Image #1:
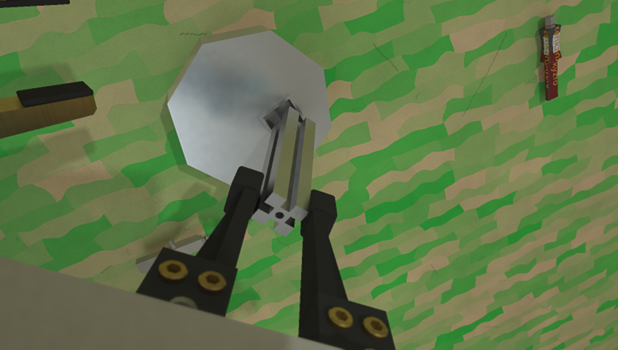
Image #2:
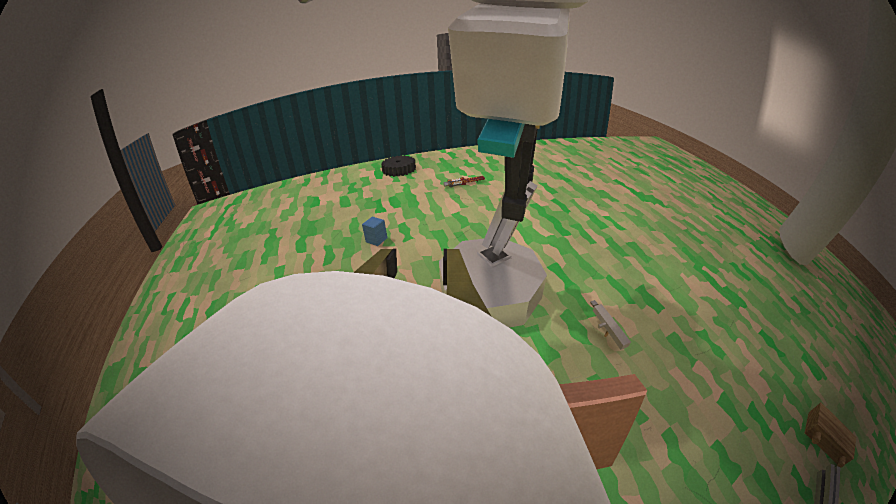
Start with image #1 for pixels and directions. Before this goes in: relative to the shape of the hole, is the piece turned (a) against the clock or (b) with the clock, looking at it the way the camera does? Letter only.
a

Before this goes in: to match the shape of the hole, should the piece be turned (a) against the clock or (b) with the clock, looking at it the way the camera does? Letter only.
b

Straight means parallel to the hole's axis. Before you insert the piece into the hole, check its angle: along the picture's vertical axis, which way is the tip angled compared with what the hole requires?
Up

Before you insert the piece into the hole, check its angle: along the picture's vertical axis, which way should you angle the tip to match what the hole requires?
Down

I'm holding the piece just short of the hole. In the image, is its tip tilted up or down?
Up

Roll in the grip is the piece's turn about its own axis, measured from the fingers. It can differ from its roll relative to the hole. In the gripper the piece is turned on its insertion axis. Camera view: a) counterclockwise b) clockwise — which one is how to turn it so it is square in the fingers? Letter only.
a

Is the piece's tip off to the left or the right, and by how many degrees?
The right, 19°

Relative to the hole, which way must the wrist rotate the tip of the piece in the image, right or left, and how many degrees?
Left, 19 degrees

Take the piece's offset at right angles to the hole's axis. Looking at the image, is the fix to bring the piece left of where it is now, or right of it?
The fix is to bring it left.

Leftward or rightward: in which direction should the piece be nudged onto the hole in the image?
Leftward

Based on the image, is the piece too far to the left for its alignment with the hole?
No
